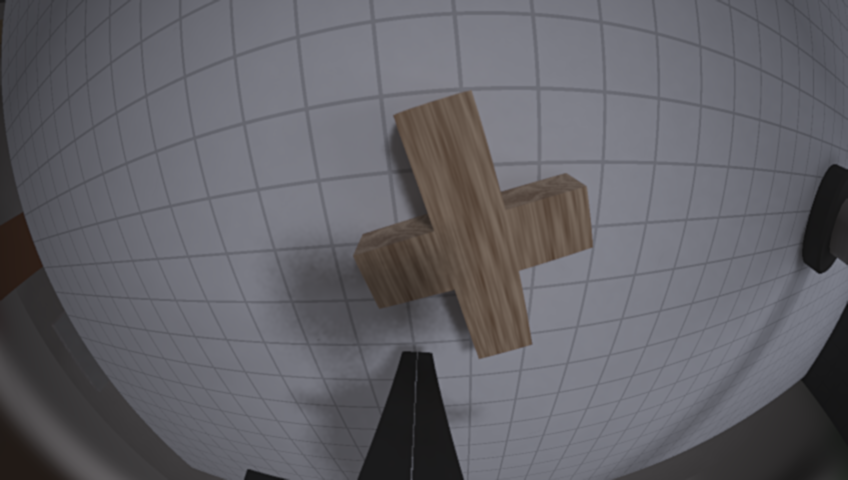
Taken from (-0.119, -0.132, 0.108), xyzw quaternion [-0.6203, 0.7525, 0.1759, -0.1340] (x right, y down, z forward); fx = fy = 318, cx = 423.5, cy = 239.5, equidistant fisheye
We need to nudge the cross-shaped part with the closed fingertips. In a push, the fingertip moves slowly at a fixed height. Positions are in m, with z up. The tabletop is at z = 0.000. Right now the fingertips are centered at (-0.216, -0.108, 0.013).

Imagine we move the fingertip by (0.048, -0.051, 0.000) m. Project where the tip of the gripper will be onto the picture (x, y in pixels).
(536, 232)

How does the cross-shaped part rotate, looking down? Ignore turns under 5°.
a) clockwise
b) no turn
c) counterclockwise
c
